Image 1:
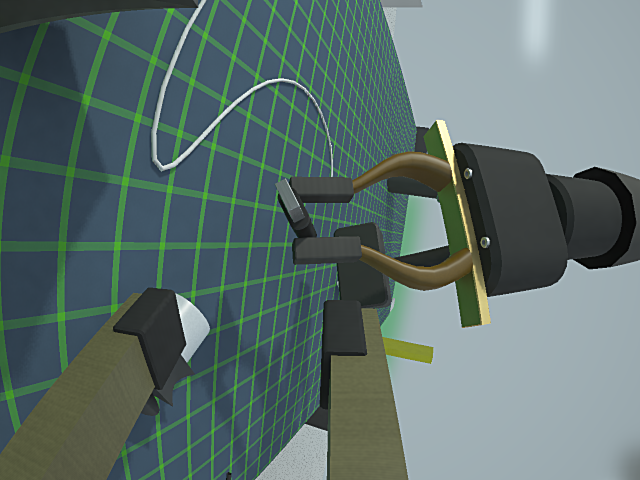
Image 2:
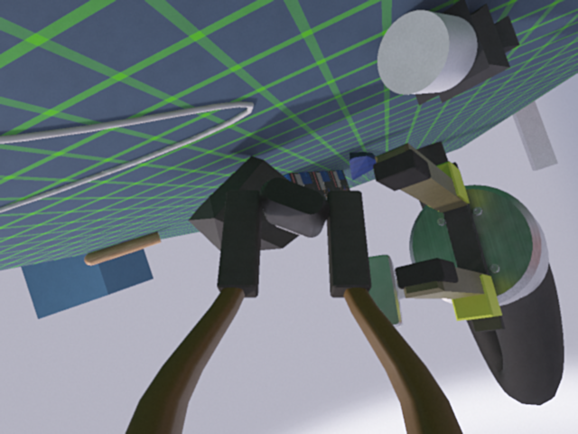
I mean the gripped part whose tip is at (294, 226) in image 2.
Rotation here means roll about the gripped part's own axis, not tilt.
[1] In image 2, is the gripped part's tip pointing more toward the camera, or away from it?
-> away
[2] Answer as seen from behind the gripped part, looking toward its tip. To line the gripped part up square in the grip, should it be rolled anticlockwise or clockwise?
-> anticlockwise
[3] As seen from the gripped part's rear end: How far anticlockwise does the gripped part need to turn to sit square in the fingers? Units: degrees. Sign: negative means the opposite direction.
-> +21
